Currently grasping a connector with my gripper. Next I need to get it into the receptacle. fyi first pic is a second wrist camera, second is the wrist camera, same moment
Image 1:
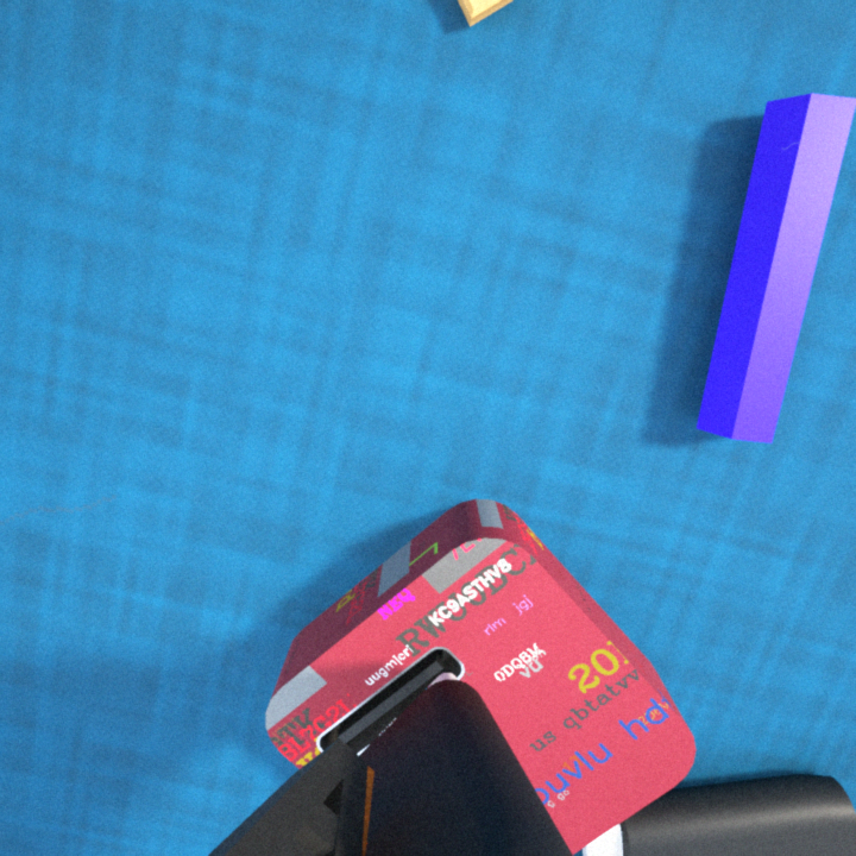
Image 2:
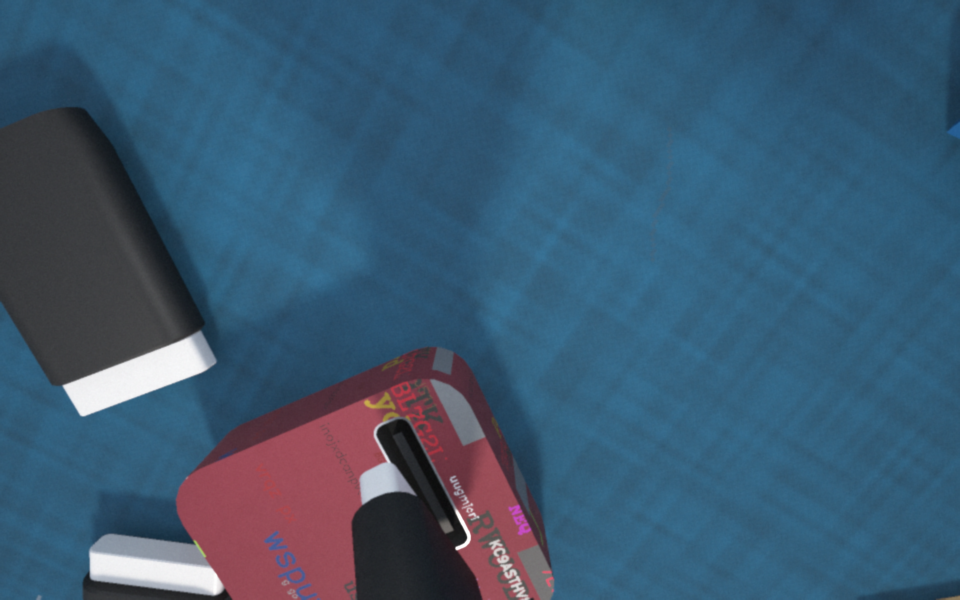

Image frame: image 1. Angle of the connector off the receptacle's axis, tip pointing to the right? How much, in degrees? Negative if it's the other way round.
-5

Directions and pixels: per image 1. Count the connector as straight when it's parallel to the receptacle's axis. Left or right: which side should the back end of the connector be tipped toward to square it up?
Left

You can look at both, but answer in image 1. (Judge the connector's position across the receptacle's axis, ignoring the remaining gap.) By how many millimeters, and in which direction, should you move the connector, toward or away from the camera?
1 mm toward the camera

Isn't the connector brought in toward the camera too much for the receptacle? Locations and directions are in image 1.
No

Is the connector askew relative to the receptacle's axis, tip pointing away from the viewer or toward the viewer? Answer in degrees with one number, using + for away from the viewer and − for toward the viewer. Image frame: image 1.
19

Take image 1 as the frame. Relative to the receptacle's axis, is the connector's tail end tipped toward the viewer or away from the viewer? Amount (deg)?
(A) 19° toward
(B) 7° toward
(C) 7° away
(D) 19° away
A

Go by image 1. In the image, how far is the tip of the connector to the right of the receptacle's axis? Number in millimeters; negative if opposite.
1
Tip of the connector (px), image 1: x=394, y=746
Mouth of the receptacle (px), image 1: x=389, y=706
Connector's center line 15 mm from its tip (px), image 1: x=402, y=802
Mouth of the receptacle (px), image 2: x=423, y=486
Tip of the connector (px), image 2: x=411, y=518
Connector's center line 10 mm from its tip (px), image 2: x=422, y=574
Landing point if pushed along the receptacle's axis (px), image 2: x=416, y=491
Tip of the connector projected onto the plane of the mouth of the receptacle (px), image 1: x=396, y=711
